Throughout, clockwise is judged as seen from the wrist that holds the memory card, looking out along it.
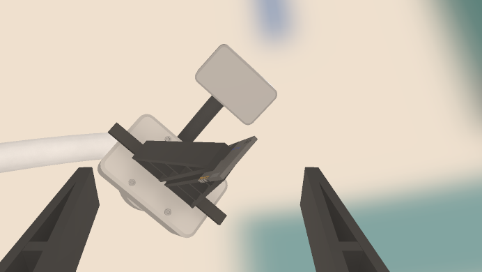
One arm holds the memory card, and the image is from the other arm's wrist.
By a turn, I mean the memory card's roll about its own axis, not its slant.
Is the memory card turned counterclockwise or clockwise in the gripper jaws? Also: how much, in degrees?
counterclockwise, 4.4°
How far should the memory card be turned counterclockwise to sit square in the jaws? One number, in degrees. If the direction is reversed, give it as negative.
-4.4
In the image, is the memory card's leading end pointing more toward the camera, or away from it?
toward
